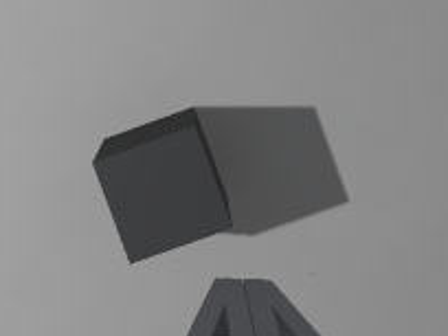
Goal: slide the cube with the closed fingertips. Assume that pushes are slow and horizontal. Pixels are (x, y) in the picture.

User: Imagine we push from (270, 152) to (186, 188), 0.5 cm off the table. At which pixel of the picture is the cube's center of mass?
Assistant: (164, 180)

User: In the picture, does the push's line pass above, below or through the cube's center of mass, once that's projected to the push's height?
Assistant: Below it

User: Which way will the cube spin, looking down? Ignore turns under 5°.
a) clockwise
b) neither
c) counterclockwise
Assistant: a
